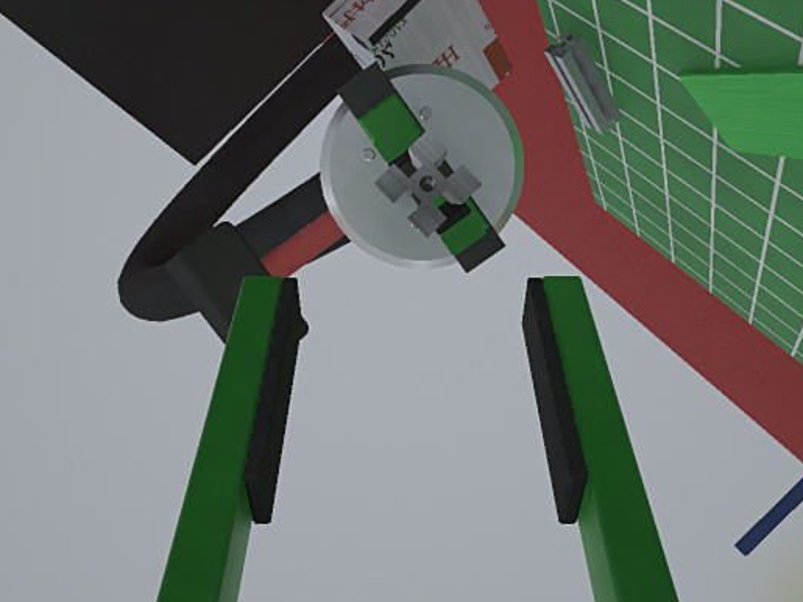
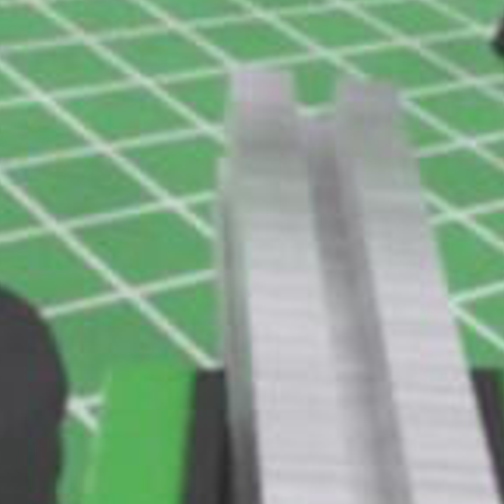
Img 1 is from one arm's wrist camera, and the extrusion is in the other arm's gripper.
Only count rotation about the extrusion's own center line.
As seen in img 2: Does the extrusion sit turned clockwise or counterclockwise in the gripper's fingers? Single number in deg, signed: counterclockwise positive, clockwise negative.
-9
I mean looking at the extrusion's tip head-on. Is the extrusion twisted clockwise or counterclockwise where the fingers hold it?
counterclockwise
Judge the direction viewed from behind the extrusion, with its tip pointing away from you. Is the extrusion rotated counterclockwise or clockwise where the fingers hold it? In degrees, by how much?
clockwise, 9 degrees
